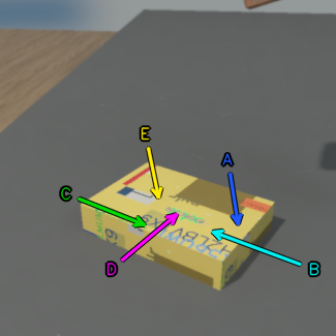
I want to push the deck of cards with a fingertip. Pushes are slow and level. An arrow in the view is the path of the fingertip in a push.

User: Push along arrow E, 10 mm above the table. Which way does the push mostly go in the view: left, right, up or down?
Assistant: down

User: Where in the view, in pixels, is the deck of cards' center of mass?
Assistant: (177, 216)

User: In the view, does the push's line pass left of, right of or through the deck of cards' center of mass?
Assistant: Left of it

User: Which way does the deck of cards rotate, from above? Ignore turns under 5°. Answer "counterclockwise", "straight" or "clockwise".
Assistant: counterclockwise
